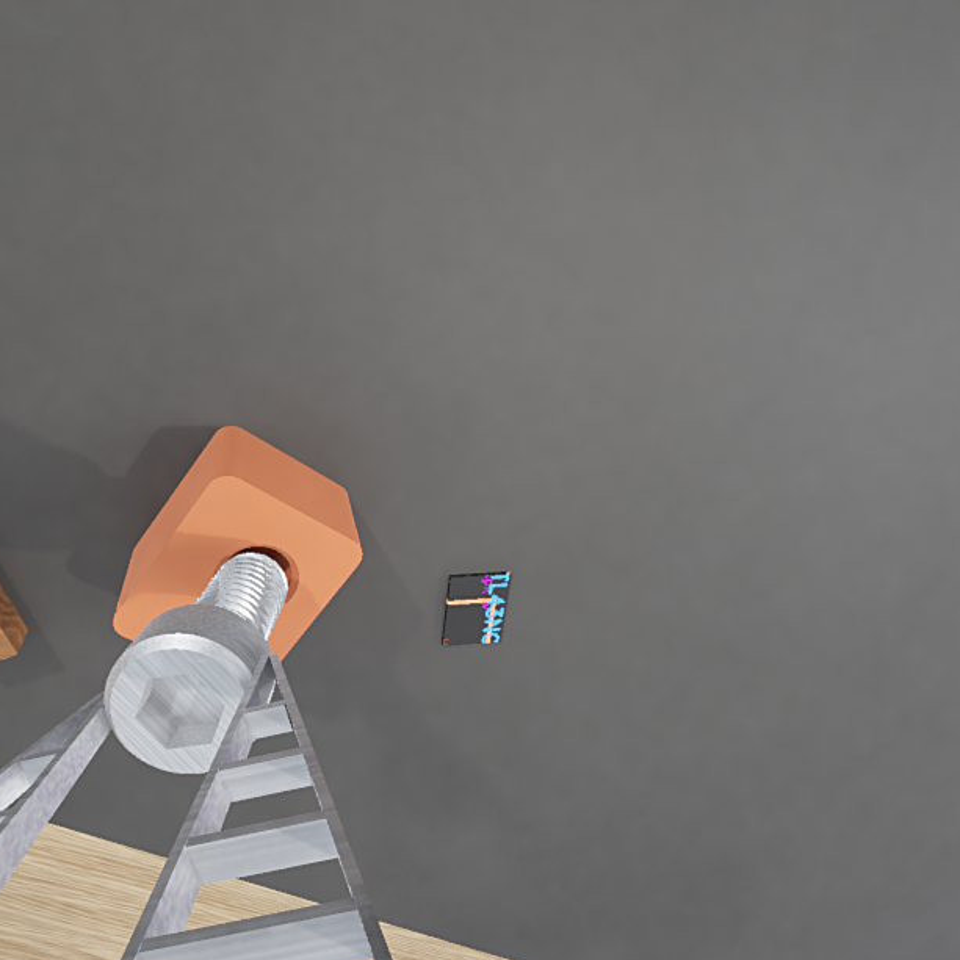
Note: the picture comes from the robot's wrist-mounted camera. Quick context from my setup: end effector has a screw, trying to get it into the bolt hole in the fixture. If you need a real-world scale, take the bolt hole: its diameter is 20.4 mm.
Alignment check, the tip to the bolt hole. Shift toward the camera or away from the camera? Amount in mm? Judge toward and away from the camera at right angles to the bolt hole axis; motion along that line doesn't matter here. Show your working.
Tip at [253, 584], bolt hole at [256, 580]
Gap along the axis ≈ 8.5 mm
Pushed straight in, it lands at [253, 567]
Its miss has a component of 12.8 px toward the camera
Scale that way ≈ 2.92 px/mm
Offset = 12.8 / 2.92 = 4.4 mm
So: Away, 4.4 mm

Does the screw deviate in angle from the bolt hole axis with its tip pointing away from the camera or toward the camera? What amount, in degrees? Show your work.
Tip at [253, 584]
50 mm back along its center line: [194, 686]
If it were straight, that would be at [252, 721]
The difference has a component of 32.4 px toward the camera
At about 3.67 px/mm, that's 32.4 / 3.67 = 8.8 mm
Its tail end leans asin(8.8 / 50) = 10° that way, so its tip points away from the camera
So: Away, 10°

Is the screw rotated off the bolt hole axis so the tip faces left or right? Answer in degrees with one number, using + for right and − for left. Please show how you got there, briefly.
Tip at [253, 584]
50 mm back along its center line: [194, 686]
If it were straight, that would be at [252, 721]
The difference has a component of 57.9 px left
At about 5.0 px/mm, that's 57.9 / 5.0 = 11.6 mm
Its tail end leans asin(11.6 / 50) = 13° that way, so its tip points right
So: 13

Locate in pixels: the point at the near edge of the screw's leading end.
[254, 554]

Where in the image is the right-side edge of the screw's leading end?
[285, 586]

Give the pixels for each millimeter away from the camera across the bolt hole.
2.9

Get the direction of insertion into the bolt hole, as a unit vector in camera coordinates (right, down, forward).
[-0.22, -0.41, 0.89]

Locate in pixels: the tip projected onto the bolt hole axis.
[256, 597]
